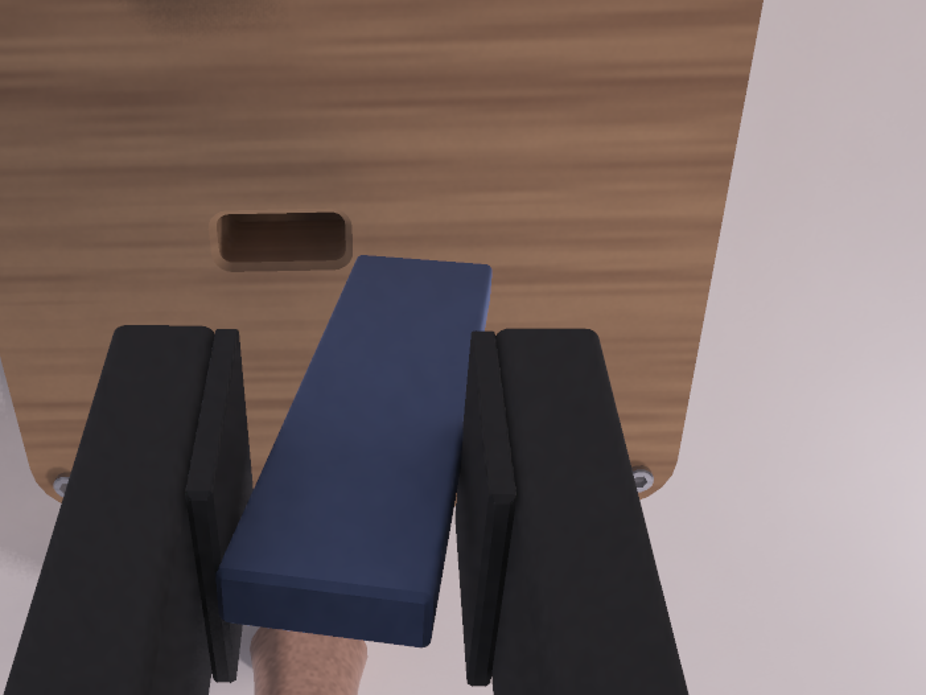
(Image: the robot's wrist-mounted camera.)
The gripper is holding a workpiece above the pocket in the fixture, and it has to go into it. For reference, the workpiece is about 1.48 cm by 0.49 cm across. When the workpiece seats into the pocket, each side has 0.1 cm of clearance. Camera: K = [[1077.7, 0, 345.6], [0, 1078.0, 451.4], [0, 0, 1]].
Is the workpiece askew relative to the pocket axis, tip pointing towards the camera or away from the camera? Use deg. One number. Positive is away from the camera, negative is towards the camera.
3
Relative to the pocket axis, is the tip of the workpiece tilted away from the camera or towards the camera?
away
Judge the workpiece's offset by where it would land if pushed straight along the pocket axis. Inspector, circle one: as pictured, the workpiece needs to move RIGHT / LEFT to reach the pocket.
Left
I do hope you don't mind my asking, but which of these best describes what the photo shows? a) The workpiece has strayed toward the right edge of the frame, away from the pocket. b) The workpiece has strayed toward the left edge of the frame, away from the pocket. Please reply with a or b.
a
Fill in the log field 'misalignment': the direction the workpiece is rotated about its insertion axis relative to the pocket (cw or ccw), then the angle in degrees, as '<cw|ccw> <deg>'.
cw 2
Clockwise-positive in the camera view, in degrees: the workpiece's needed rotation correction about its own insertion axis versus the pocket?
-2°
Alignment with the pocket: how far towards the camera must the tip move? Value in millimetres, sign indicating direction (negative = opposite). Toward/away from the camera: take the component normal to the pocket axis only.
-7
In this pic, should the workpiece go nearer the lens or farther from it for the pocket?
Farther
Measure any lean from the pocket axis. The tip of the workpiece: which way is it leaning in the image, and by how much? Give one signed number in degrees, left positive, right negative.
-9°
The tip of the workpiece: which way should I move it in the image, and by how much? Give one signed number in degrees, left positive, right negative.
9°
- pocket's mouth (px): (281, 240)
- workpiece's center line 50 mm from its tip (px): (337, 562)
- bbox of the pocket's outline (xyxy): [214, 214, 346, 266]
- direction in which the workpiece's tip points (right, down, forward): [0.18, -0.54, 0.82]
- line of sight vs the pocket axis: 26°
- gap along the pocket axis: 22 mm
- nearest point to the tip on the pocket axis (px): (266, 328)
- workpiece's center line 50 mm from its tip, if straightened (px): (445, 603)
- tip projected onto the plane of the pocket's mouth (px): (417, 194)
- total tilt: 10°
